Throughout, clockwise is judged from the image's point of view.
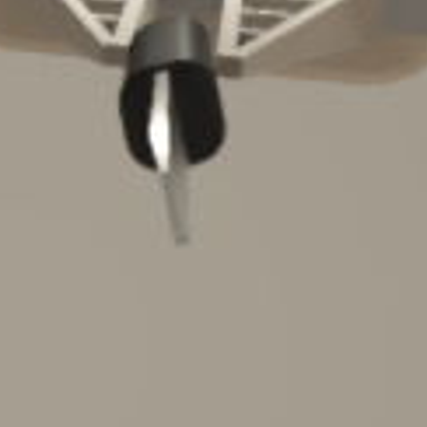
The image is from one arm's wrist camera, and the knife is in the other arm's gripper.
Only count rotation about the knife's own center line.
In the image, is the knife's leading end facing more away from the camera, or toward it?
toward
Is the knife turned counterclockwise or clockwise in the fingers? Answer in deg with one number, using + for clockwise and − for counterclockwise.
-17.9
